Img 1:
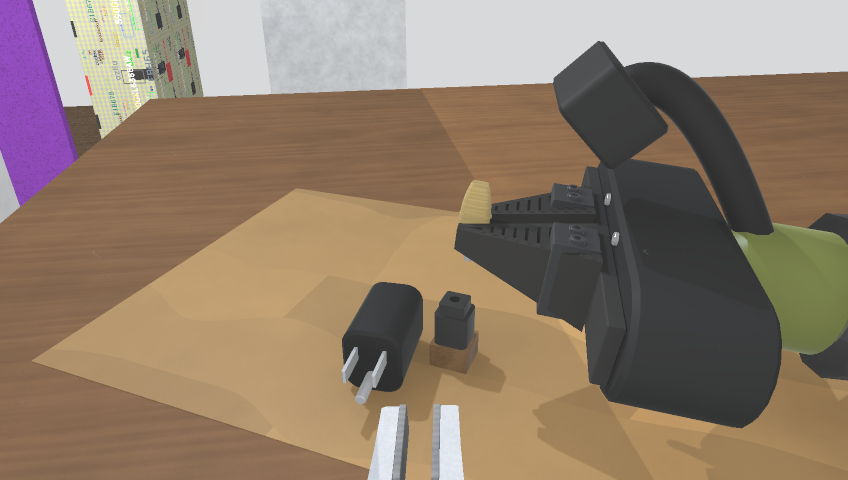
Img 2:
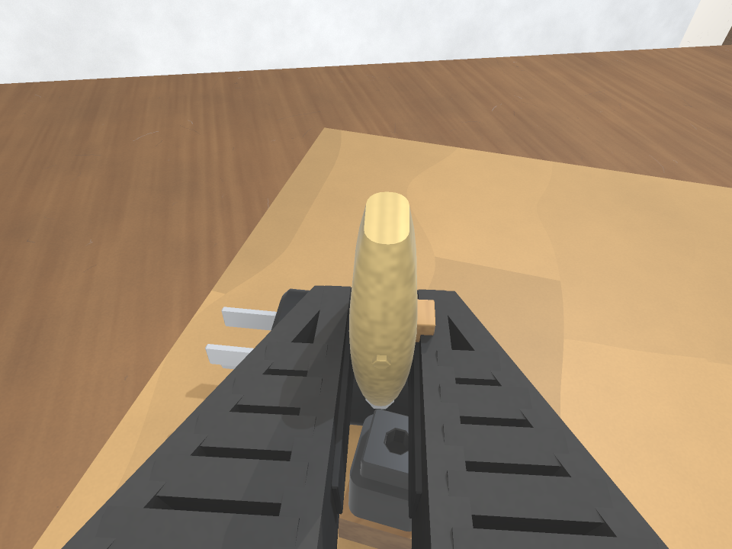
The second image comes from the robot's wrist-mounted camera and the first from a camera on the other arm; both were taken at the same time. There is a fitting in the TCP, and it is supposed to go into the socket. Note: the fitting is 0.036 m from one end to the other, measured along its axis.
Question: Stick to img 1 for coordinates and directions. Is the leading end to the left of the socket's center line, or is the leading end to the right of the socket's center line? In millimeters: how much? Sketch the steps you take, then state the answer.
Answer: Leading end at (467, 259), socket at (455, 299)
Gap along the axis ≈ 23.8 mm
Pushed straight in, it lands at (466, 306)
Its miss has a component of 11.5 px to the right
Scale that way ≈ 2.23 px/mm
Offset = 11.5 / 2.23 = 5.2 mm
Answer: 5.2 mm right

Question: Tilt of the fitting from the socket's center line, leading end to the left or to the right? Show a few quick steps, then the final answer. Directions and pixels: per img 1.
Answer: Leading end at (467, 259)
30 mm back along its center line: (478, 196)
If it were straight, that would be at (469, 194)
The difference has a component of 8.1 px to the right
At about 2.49 px/mm, that's 8.1 / 2.49 = 3.3 mm
Its rear end leans asin(3.3 / 30) = 6° that way, so its leading end points to the left
Answer: left

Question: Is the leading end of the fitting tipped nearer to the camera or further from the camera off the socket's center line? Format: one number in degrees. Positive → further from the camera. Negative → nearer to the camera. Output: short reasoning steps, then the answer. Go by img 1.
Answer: If it were straight, the fitting would be seen about 61° from end-on
It's seen about 58° from end-on
Its rear end leans 61 - 58 = 3° nearer to the camera, so its leading end points further from the camera
Answer: 3

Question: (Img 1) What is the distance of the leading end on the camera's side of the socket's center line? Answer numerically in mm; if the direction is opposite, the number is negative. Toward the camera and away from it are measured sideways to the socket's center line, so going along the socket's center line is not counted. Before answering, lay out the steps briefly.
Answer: Img 1: leading end at (467, 259), socket at (455, 299)
Img 2: leading end at (380, 398), socket at (398, 441)
Let g be the gap along the axis, d the offset away from img 1's camera, and s the offset to the right in img 1
s ≈ 5.2 mm
In img 1 it looks 17.0 mm out along the axis: 0.84 g + 0.54 d - 0.01 s = 17.0
In img 2 it looks -3.7 mm across the axis (right is positive): 0.96 d + 0.28 s = -3.7
Solving: g = 23.8 mm, d = -5.4 mm
Answer: 5.4
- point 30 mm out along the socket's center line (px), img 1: (456, 240)
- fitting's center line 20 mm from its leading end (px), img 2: (383, 321)
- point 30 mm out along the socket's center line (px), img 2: (416, 343)
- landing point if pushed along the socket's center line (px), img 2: (372, 469)

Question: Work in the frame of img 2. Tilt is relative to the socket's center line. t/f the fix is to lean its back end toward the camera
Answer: false

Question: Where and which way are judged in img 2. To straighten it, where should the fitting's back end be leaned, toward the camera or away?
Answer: It should be leaned away from the camera.

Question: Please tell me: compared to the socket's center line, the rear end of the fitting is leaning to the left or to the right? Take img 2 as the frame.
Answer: left

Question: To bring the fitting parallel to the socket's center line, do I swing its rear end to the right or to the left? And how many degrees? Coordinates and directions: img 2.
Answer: 2 deg right
